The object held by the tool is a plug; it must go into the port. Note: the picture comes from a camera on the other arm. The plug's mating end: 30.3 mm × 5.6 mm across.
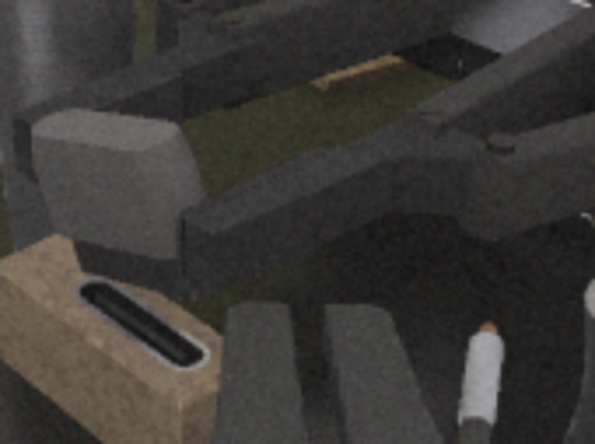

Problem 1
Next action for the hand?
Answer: Swing the plug's tail end 12.5 degrees to the right and 7.9 degrees toward the viewer, pivoting on its lower end. Turn it 7.0 degrees clockwise, as seen from its tail end. Shift the plug 1.3 mm to the left and 2.6 mm away from the viewer. Then guide it straight in.

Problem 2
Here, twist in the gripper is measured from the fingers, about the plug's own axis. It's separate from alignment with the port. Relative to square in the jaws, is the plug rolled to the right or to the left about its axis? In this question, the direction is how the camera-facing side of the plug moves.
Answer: Right

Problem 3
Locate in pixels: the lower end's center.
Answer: [145, 279]

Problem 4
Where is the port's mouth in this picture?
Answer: [139, 322]

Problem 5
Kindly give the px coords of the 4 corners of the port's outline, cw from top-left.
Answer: [72, 291], [99, 277], [210, 355], [182, 371]

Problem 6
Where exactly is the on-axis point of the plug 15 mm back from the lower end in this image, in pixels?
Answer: [122, 201]

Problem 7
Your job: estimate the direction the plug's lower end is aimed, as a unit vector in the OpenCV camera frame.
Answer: [0.23, 0.80, 0.56]

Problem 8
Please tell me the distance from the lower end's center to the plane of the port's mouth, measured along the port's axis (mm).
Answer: 11.4

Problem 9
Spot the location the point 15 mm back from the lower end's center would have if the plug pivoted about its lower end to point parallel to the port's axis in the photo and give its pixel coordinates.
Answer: [142, 204]

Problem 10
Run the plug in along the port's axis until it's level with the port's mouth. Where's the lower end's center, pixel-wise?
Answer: [147, 330]
